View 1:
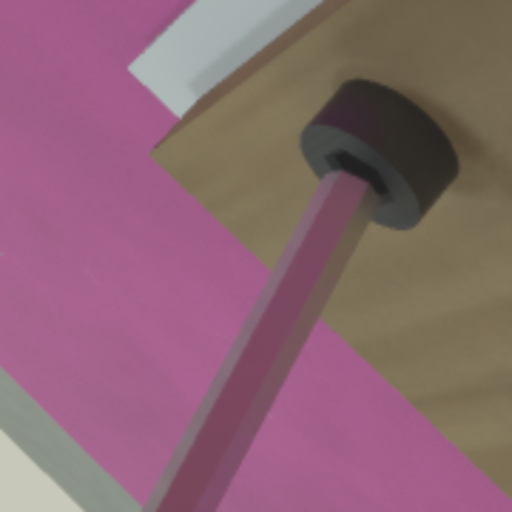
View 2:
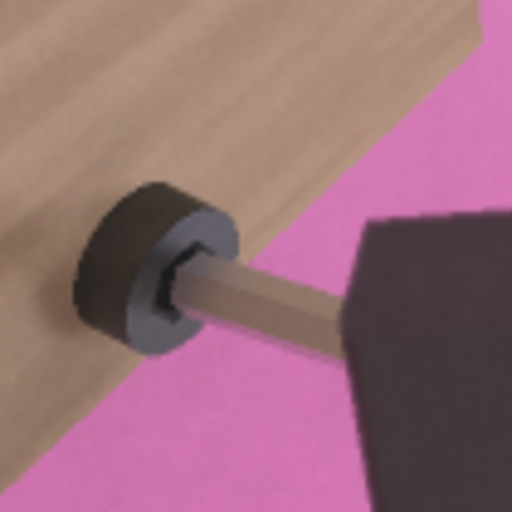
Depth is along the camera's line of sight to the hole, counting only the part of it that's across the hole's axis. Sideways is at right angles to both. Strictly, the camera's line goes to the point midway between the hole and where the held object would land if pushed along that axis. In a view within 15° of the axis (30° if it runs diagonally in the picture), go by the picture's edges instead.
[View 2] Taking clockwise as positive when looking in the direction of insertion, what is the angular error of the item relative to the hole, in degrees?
9°
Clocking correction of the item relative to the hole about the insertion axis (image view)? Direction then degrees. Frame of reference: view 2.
CCW 9 deg
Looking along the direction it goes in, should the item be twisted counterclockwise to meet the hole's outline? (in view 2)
Yes.
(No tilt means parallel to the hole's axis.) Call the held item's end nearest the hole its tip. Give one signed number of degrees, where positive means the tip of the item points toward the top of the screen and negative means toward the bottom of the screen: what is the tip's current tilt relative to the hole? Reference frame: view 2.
-6
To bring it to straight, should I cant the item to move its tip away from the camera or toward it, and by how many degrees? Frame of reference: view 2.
Tip toward the camera, 10°
